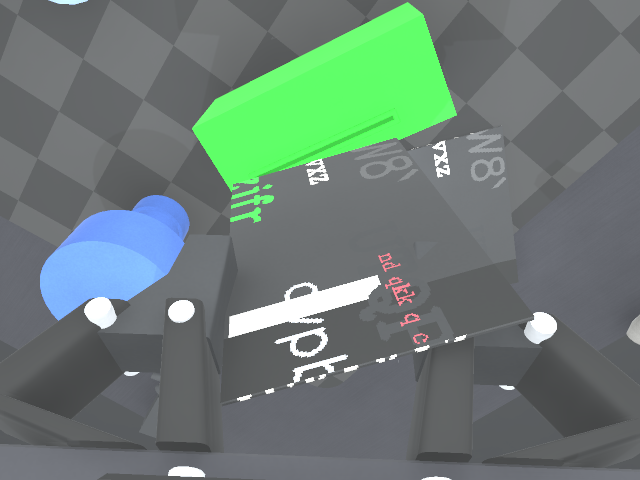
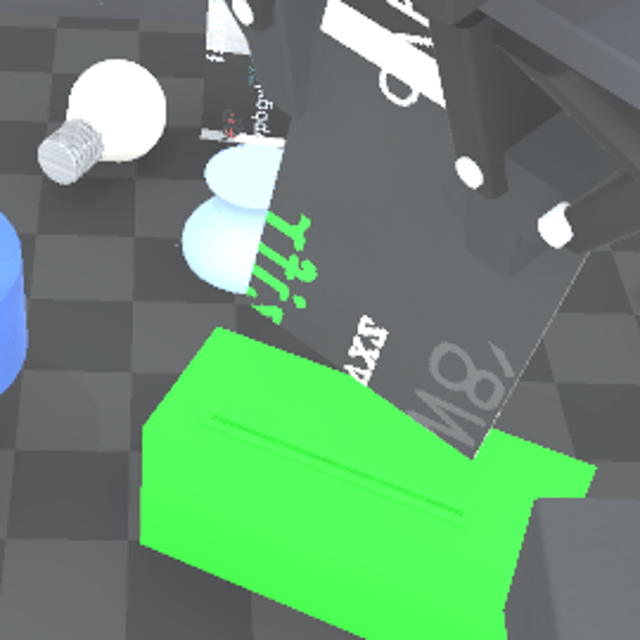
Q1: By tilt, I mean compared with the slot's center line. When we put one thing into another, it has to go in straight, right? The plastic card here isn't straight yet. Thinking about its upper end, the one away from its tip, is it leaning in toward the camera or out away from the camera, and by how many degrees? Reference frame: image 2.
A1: In toward the camera, 6 degrees.

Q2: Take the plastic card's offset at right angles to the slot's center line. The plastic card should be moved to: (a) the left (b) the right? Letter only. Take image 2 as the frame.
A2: a

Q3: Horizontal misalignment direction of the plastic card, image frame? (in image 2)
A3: right

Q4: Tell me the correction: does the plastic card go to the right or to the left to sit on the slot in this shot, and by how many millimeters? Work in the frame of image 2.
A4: To the left, 1.0 millimeters

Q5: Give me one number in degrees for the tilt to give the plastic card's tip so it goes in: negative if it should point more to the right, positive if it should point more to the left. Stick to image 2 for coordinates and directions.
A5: -7°

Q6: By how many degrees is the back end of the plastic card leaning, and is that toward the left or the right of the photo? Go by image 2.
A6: 7°, toward the right.

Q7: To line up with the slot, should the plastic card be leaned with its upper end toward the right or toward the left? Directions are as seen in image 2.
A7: Its upper end should be leaned toward the left.

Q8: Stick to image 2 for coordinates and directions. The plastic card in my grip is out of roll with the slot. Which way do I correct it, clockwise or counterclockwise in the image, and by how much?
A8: Counterclockwise, by 12°.

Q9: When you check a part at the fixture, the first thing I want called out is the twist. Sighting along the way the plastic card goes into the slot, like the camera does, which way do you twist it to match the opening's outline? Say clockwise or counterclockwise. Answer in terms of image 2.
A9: counterclockwise

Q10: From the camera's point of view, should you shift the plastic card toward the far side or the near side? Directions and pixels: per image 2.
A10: The near side

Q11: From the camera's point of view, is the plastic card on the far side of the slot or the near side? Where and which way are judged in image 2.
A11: The far side

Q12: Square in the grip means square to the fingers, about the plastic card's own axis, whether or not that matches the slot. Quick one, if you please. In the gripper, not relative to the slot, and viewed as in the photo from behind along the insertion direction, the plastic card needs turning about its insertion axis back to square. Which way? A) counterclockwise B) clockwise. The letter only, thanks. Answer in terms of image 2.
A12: B

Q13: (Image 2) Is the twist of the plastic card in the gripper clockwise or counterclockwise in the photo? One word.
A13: counterclockwise
